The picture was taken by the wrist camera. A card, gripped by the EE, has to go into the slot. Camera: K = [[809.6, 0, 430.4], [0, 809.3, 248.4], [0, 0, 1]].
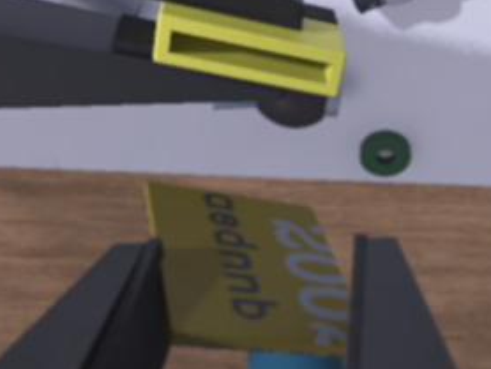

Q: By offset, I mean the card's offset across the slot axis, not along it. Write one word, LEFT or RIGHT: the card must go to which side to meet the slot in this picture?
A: RIGHT
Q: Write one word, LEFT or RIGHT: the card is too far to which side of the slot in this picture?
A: LEFT
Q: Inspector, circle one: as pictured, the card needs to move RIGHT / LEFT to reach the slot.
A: Right
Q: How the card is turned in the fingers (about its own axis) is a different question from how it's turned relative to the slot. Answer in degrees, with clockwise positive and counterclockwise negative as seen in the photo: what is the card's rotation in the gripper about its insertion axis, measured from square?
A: +23°
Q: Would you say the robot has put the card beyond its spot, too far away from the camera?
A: Yes
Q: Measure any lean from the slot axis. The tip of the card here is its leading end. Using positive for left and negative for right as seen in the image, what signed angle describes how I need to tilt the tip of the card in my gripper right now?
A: -10°
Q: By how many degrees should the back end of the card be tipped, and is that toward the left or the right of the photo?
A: 10°, toward the left.
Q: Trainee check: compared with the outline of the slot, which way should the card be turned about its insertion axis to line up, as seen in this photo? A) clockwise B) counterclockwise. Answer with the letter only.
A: B
